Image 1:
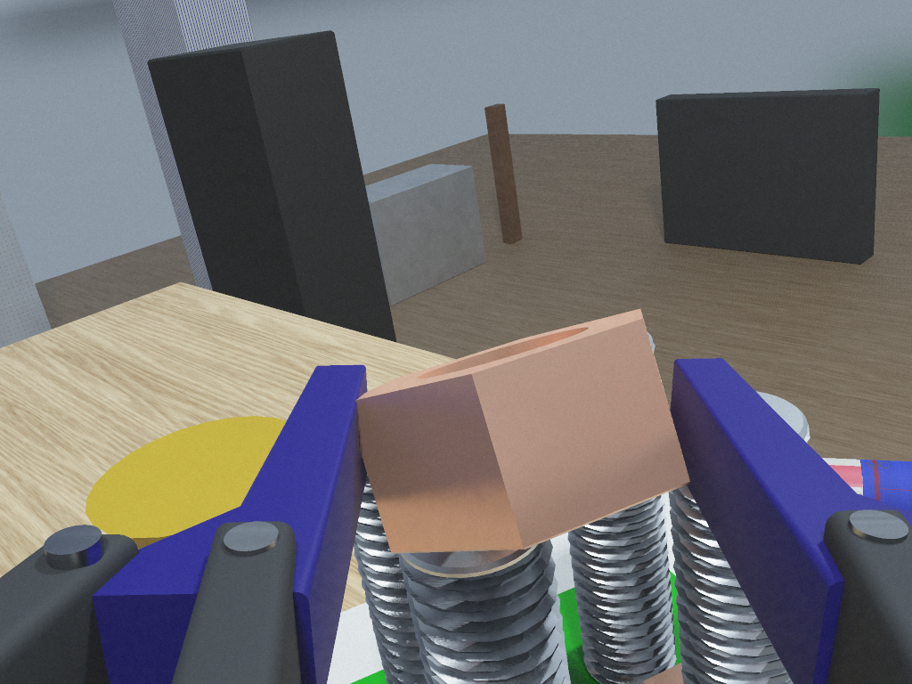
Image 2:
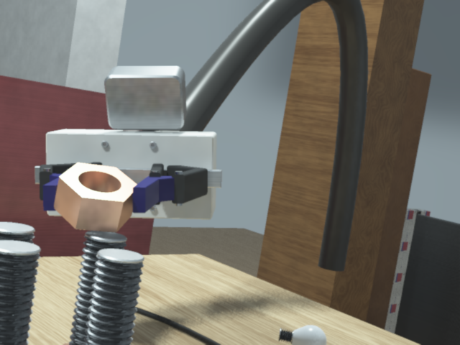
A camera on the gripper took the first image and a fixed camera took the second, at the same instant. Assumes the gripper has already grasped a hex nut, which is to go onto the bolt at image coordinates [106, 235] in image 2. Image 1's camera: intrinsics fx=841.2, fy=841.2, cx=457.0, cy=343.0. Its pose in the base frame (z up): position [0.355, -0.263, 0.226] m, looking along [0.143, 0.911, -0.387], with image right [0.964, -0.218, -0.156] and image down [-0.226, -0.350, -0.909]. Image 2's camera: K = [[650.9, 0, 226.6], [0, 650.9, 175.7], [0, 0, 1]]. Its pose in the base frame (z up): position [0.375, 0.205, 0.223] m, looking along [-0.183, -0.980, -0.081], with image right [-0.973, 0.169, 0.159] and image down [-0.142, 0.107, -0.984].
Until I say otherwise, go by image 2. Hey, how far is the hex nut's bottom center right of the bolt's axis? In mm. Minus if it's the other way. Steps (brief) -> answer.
Bottom at (93, 212), bolt at (106, 235)
Gap along the axis ≈ 9.5 mm
Pushed straight on, it lands at (90, 228)
Its miss has a component of 16.3 px left
Scale that way ≈ 1.81 px/mm
Offset = 16.3 / 1.81 = 9.0 mm
So: -9.0
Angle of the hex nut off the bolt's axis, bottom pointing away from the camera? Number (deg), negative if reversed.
+22
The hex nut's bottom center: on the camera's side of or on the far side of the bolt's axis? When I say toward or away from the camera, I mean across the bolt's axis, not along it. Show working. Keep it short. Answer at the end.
Image 2: bottom at (93, 212), bolt at (106, 235)
Image 1: bottom at (544, 496), bolt at (470, 521)
Let g be the gap along the axis, d the offset away from image 2's camera, and s the offset to the right in image 2
s ≈ -9.0 mm
In image 2 it looks 11.8 mm out along the axis: 0.98 g + 0.19 d = 11.8
In image 1 it looks 1.5 mm out along the axis: 0.82 g - 0.56 d - 0.07 s = 1.5
Solving: g = 9.6 mm, d = 12.5 mm
So: Far side
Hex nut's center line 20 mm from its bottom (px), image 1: (502, 355)
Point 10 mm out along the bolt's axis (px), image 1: (459, 465)
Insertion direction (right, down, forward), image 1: [0.16, 0.91, 0.39]
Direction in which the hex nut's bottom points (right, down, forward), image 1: [0.29, 0.96, 0.03]
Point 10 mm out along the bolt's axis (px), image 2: (109, 217)
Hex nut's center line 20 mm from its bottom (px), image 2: (99, 182)
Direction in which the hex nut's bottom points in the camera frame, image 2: [-0.27, 0.86, 0.42]
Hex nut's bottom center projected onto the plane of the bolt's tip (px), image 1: (552, 553)
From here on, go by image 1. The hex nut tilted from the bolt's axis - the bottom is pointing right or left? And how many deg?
Right, 7°
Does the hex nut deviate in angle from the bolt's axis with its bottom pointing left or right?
Right
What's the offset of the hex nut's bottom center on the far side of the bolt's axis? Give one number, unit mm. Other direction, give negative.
-10.6
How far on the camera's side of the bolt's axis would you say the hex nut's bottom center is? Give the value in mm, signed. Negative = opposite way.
+10.6
